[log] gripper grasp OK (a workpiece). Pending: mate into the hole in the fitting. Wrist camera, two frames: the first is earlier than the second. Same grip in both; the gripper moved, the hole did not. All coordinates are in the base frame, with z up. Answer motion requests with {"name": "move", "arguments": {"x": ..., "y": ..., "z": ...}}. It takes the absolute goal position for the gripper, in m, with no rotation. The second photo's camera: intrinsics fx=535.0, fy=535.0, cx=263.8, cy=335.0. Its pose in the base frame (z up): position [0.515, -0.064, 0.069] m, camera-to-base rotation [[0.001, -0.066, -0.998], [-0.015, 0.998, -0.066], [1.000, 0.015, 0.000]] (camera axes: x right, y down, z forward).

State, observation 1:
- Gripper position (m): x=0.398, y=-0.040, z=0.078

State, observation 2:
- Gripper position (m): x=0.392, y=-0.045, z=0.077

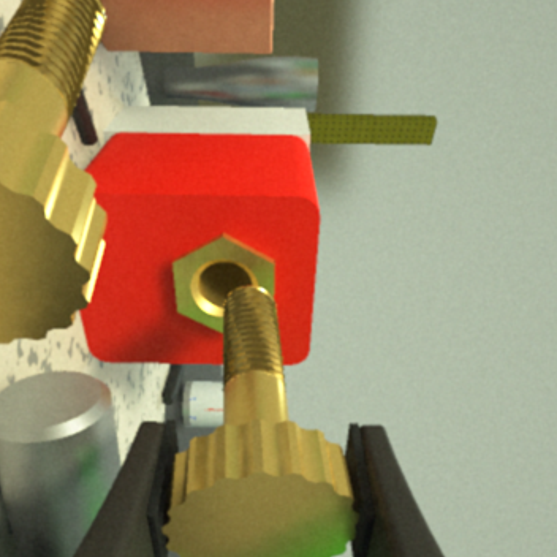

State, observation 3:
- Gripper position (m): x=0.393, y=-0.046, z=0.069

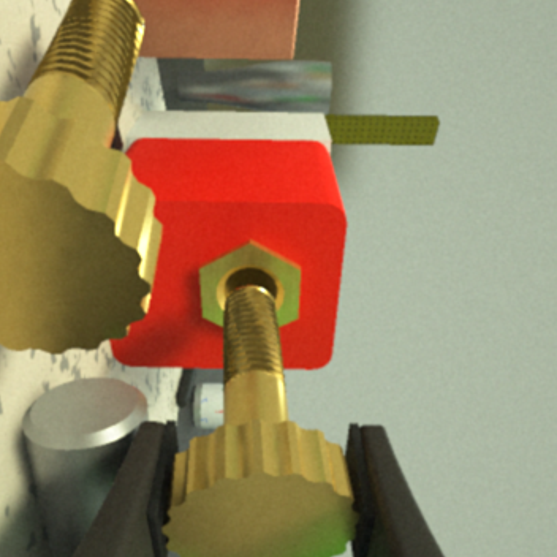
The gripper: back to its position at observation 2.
{"name": "move", "arguments": {"x": 0.392, "y": -0.045, "z": 0.077}}
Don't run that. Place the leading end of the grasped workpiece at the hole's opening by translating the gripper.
{"name": "move", "arguments": {"x": 0.383, "y": -0.051, "z": 0.069}}
